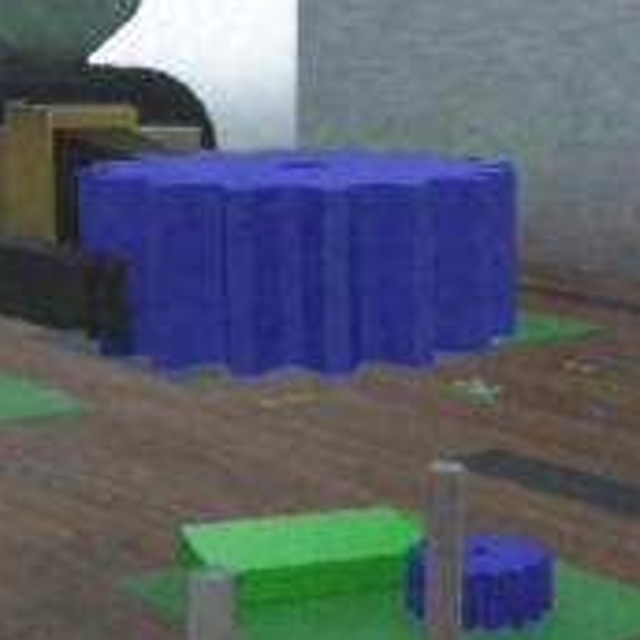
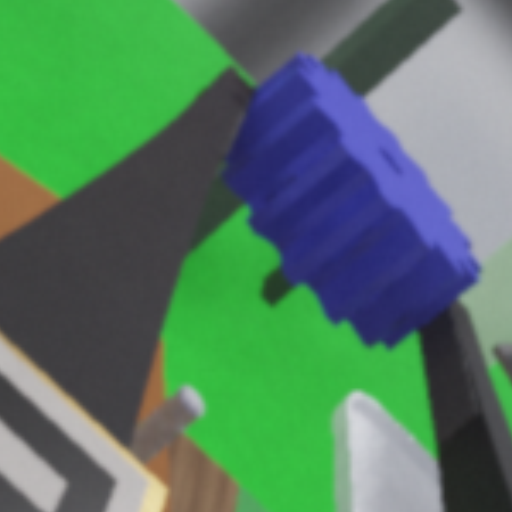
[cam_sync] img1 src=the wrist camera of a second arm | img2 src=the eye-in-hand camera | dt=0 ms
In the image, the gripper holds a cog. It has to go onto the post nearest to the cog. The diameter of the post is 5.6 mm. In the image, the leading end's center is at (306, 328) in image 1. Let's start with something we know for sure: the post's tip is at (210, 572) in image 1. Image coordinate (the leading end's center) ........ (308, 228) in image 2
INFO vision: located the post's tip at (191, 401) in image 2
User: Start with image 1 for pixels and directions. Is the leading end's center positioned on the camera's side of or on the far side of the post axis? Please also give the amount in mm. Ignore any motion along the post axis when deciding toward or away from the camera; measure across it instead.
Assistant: Camera's side, 5.9 mm

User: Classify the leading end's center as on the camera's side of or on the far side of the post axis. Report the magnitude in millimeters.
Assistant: Camera's side, 5.9 mm

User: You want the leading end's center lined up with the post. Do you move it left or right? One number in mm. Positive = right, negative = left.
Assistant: -11.1

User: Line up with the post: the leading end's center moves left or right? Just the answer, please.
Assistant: Left

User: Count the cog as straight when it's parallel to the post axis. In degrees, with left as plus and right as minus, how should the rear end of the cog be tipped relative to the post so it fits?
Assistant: -2°

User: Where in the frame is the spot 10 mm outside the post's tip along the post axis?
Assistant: (209, 492)

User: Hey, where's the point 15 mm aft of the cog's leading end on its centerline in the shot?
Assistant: (303, 196)

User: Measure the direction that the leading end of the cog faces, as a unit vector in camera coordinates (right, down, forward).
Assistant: [-0.01, 0.98, 0.21]

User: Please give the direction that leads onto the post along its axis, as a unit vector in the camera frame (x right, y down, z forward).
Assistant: [-0.04, 0.98, 0.18]

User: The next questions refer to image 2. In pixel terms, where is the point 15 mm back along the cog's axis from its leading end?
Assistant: (375, 173)

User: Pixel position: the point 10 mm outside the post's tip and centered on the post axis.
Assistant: (235, 362)

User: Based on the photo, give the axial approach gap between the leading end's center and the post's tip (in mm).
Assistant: 30.8 mm

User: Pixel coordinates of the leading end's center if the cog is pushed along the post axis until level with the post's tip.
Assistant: (179, 341)

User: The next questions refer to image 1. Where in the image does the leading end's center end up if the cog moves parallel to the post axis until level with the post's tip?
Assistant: (305, 586)
